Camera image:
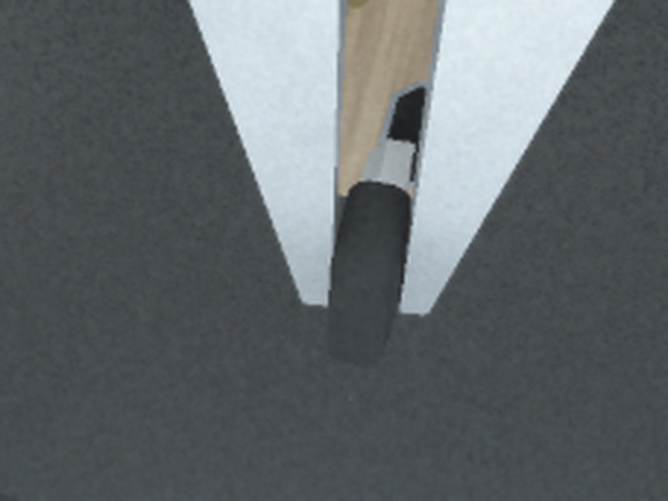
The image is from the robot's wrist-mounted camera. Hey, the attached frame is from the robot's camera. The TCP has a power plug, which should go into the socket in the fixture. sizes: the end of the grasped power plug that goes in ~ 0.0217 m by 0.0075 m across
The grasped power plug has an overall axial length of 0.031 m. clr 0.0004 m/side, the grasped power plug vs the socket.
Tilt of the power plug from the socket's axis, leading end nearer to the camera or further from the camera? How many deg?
further, 1.4°
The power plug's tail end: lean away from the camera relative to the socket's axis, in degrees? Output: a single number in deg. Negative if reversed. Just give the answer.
-1.4
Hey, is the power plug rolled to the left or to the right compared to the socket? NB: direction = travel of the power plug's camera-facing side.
left
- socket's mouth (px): (410, 135)
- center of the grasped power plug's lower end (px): (387, 186)
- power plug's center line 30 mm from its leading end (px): (357, 322)
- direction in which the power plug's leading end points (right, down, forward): [0.18, -0.87, 0.45]
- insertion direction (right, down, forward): [0.08, -0.90, 0.44]
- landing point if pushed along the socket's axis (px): (392, 131)
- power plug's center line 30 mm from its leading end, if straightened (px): (375, 327)
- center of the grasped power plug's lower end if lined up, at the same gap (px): (406, 190)
